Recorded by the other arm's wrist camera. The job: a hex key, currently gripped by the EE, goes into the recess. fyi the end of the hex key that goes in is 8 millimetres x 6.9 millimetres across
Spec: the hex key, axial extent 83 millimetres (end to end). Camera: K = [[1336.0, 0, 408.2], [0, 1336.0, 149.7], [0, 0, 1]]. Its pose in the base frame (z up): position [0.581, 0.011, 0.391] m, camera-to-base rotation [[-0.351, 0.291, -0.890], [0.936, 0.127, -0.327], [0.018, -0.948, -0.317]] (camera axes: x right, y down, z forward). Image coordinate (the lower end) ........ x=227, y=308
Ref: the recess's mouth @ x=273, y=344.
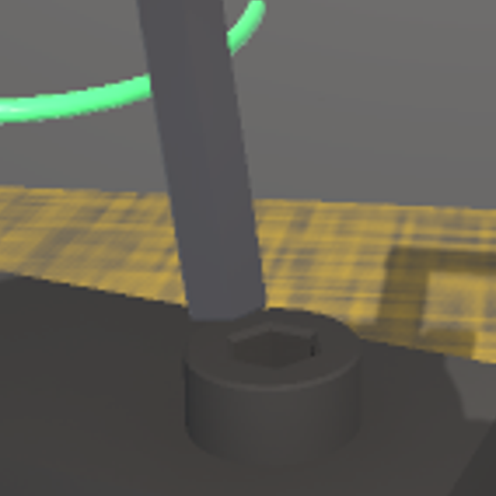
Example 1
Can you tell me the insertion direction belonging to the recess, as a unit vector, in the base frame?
[0.00, 0.00, -1.00]
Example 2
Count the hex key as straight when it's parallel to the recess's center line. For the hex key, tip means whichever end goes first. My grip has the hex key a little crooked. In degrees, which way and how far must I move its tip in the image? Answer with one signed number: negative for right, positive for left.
7°
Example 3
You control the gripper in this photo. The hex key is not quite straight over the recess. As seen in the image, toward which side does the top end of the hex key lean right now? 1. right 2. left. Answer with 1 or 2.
2
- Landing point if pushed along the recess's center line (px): x=229, y=381
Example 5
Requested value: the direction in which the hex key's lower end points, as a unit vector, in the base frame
[0.00, 0.13, -0.99]
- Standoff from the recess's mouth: 7.5 mm
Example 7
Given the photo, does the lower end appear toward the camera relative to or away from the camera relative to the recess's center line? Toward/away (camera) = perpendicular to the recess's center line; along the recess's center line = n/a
Toward
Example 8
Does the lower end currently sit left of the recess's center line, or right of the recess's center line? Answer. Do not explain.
Left
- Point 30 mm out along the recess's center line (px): x=268, y=46
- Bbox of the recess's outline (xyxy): [233, 325, 313, 364]
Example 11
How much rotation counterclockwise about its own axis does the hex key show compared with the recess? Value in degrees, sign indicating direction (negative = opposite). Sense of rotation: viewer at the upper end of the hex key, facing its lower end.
6
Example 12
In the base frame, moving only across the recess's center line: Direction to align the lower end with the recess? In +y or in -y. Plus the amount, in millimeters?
+y, 0.4 mm
